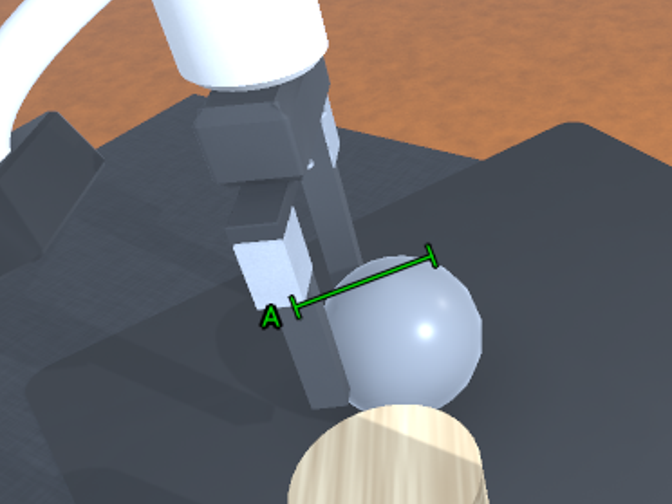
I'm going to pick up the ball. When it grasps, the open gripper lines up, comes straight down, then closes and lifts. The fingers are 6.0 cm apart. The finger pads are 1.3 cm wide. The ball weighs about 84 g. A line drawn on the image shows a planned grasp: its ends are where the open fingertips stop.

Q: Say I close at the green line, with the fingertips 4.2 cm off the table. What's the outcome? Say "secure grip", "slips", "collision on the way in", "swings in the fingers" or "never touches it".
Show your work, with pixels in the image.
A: Open fingertips: (295, 307) and (431, 255)
Way in: clear.
The fingers overlap it by 1.2 cm from their tips.
They meet a corner or a slope.
That's too steep for friction to hold.
Answer: slips
